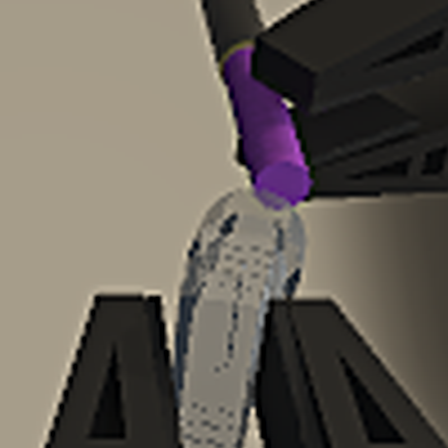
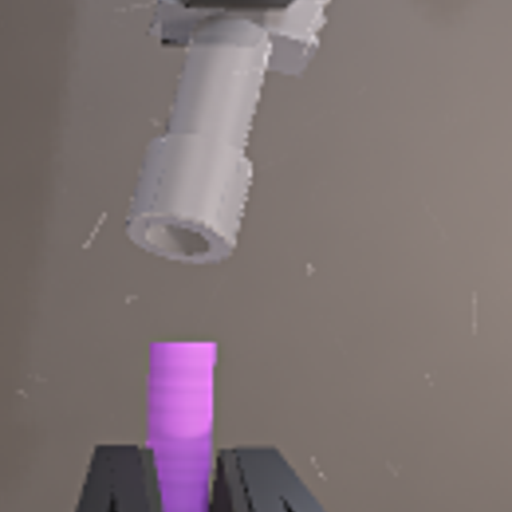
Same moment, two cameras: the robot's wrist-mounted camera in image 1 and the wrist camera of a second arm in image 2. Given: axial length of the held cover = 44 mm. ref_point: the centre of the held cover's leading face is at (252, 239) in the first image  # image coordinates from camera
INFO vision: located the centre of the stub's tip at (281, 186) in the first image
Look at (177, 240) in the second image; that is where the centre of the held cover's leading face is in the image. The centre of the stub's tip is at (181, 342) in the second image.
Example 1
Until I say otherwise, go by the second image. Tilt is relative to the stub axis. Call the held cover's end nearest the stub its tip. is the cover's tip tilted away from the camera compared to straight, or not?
no
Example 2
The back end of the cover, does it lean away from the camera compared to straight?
Yes
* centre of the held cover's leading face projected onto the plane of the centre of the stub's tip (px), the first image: (238, 184)
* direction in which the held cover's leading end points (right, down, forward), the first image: [0.24, -0.38, 0.90]
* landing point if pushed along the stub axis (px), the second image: (174, 342)
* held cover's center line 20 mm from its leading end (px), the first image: (234, 299)
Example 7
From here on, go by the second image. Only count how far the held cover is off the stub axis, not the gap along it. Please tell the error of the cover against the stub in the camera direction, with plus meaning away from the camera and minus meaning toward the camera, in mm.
+5.7 mm
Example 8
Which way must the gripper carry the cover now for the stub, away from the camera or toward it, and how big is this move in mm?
Toward the camera, 5.7 mm.
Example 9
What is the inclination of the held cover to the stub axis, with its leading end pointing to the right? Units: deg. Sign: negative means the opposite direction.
-12
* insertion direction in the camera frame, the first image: [-0.02, -0.63, 0.78]
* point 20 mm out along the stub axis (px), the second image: (187, 167)
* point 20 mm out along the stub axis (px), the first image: (309, 279)
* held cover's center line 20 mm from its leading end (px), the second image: (217, 91)
